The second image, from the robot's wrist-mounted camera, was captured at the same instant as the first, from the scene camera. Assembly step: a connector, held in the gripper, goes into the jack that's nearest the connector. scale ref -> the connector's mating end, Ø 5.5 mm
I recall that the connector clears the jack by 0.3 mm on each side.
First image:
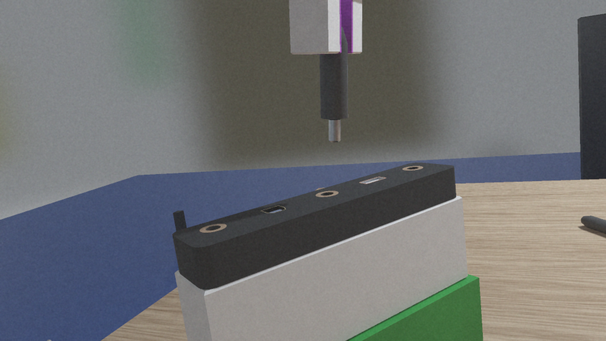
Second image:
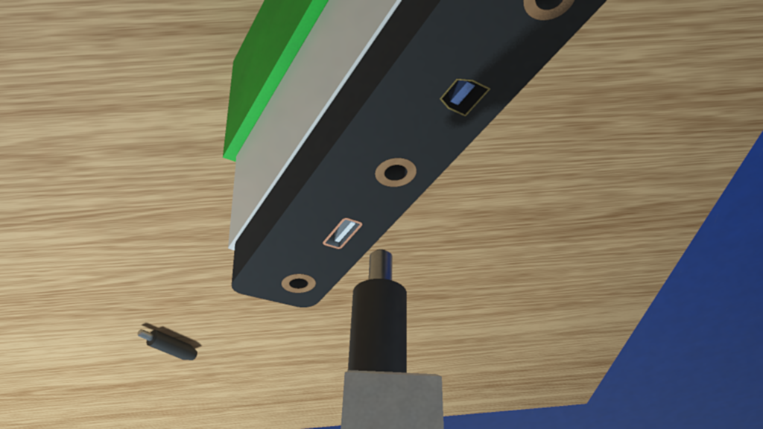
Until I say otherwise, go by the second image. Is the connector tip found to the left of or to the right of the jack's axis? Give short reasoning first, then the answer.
Tip at (381, 253), jack at (395, 172)
Gap along the axis ≈ 23.7 mm
Pushed straight in, it lands at (373, 180)
Its miss has a component of 23.0 px to the left
Scale that way ≈ 3.83 px/mm
Offset = 23.0 / 3.83 = 6.0 mm
So: Left

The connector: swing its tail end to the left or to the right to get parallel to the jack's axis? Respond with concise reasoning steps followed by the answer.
Tip at (381, 253)
20 mm back along its center line: (378, 328)
If it were straight, that would be at (388, 328)
The difference has a component of 10.1 px to the left
At about 4.59 px/mm, that's 10.1 / 4.59 = 2.2 mm
Its tail end leans asin(2.2 / 20) = 6° that way, so its tip points to the right
So: Right

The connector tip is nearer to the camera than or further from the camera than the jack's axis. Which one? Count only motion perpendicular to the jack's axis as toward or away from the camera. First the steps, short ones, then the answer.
The second image: tip at (381, 253), jack at (395, 172)
The first image: tip at (334, 141), jack at (327, 193)
Let g be the gap along the axis, d the offset away from the second image's camera, and s the offset to the right in the second image
s ≈ -6.0 mm
In the second image it looks 18.6 mm out along the axis: 0.73 g + 0.68 d + 0.02 s = 18.6
In the first image it looks 23.1 mm out along the axis: 0.97 g + 0.23 d + 0.07 s = 23.1
Solving: g = 23.8 mm, d = 2.0 mm
So: Further

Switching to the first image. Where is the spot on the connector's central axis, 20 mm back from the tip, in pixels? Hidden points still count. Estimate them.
(334, 97)

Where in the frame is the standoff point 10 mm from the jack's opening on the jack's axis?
(324, 173)

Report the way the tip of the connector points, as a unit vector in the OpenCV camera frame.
[0.03, 0.97, 0.23]

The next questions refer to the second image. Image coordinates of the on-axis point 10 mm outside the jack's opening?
(399, 201)

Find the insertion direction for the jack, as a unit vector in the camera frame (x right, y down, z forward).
[-0.09, -0.78, 0.63]

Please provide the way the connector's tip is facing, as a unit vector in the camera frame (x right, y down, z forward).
[0.02, -0.78, 0.63]

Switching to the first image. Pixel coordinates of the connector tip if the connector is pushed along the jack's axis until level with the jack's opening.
(340, 192)

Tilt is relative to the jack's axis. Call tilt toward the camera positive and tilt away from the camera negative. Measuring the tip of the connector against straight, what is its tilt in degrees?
-2°
